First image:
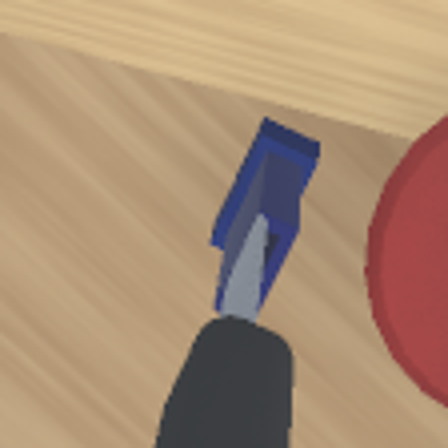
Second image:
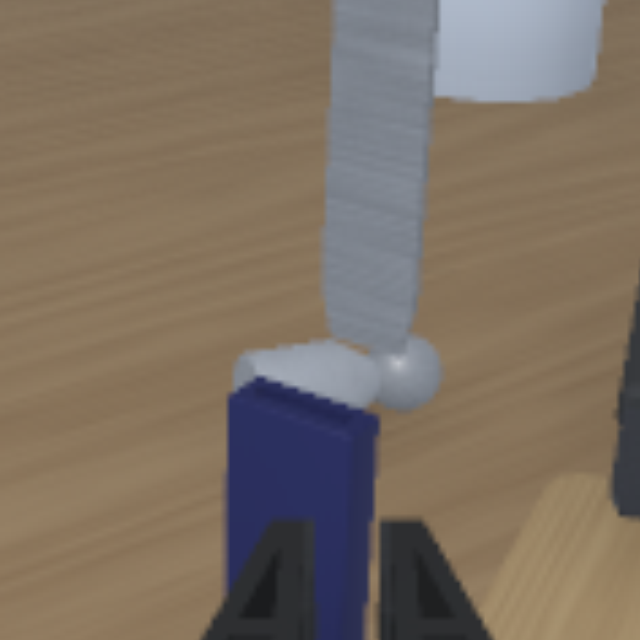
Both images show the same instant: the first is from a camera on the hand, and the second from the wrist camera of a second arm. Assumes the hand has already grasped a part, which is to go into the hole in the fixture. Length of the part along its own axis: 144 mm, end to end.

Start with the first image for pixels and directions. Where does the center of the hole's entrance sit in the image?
[255, 270]
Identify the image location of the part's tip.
[247, 242]
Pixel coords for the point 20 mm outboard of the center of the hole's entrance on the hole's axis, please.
[251, 307]
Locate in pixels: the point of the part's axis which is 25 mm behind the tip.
[241, 289]
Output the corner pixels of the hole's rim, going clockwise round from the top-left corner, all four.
[266, 230], [280, 236], [244, 310], [230, 304]
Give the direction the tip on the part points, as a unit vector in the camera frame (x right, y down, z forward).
[0.07, -0.36, 0.93]
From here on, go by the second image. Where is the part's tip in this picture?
[366, 345]
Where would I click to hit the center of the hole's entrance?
[303, 404]
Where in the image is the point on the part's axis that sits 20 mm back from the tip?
[374, 211]
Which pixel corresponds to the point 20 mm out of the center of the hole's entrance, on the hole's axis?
[308, 275]
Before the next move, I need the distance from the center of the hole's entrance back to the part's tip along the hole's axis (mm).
10
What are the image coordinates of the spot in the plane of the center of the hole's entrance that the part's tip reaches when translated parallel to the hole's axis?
[362, 406]
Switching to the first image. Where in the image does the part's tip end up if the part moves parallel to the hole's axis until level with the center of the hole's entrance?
[250, 226]
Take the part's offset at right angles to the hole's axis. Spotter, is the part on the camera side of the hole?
Yes
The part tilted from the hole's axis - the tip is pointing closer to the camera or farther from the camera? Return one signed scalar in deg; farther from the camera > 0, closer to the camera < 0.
0.0
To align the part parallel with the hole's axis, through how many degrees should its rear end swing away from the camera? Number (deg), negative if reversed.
0.0
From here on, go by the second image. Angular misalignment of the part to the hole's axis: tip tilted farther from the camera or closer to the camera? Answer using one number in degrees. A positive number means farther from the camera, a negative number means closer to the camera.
0.0
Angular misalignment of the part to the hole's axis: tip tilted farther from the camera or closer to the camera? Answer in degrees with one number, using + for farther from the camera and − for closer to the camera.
0.0
